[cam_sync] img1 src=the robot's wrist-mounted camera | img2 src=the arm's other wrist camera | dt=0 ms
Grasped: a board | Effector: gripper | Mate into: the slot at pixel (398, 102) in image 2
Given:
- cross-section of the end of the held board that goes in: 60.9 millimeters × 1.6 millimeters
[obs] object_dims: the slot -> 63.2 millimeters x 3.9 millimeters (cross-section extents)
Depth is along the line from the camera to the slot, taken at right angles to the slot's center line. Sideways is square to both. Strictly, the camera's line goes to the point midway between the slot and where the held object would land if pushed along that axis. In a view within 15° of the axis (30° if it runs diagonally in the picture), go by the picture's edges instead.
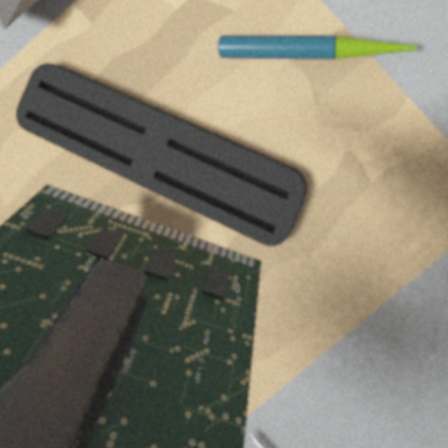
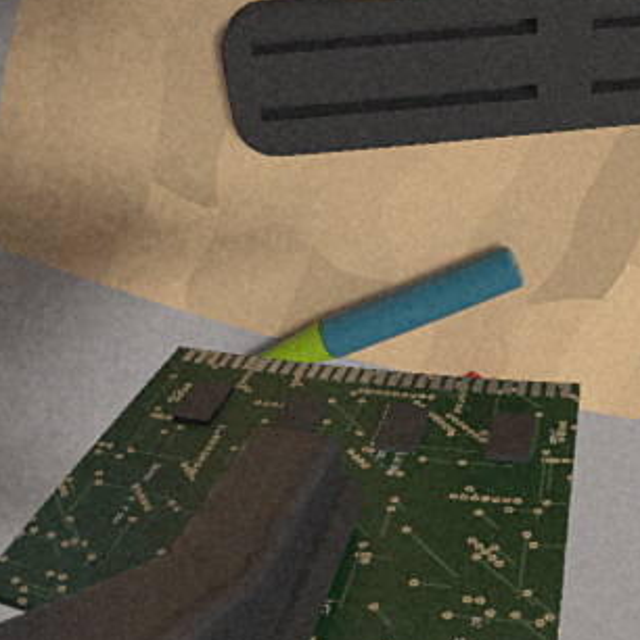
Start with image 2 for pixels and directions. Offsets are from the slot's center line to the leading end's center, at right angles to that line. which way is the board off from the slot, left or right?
left
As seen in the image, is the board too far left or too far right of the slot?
Too far left
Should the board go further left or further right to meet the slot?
right
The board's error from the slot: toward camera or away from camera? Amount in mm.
Toward camera, 2.3 mm.
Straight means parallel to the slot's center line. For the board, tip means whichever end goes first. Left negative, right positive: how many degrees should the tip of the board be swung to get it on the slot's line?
-16°
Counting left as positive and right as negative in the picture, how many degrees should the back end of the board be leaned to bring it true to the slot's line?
-16°
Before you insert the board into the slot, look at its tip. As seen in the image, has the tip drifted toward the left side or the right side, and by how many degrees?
The right side, 16 degrees
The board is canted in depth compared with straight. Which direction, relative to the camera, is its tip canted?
Away from the camera
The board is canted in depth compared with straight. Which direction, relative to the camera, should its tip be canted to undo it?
Toward the camera
